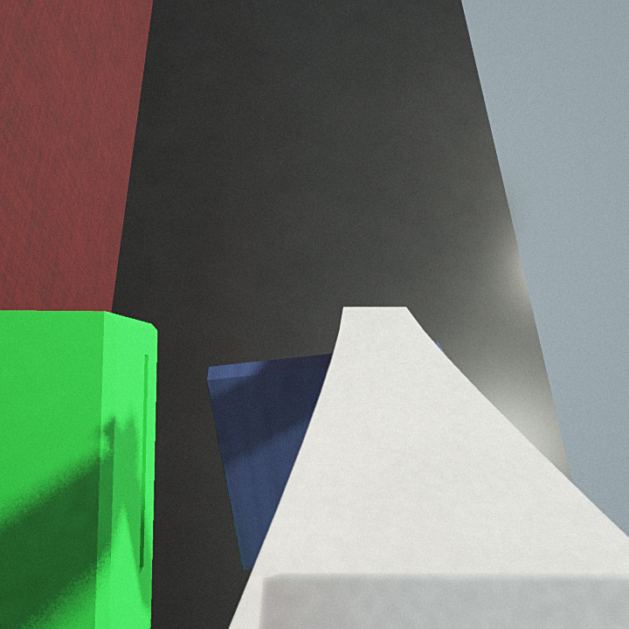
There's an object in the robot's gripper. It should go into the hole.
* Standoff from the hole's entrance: 19.6 mm
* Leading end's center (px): (226, 479)
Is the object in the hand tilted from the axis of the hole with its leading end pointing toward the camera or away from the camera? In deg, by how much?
Away, 4°
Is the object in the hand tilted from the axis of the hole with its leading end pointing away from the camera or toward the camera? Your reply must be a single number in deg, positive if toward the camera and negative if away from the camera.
-4
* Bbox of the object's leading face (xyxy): [205, 367, 242, 569]
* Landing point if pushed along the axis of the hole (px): (114, 482)
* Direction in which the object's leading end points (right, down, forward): [-0.99, 0.10, -0.08]
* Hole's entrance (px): (144, 460)
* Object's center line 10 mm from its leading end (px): (281, 472)
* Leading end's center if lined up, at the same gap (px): (233, 458)
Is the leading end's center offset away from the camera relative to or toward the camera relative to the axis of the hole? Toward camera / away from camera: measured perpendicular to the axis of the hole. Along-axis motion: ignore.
Toward
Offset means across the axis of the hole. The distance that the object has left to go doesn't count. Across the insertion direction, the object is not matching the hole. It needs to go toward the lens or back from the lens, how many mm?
Back from the lens, 23.3 mm.
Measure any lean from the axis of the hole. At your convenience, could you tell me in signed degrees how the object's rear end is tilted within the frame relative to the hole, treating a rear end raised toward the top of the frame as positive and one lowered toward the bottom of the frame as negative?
+6°
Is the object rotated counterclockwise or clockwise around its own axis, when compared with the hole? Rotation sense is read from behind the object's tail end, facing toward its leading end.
Counterclockwise
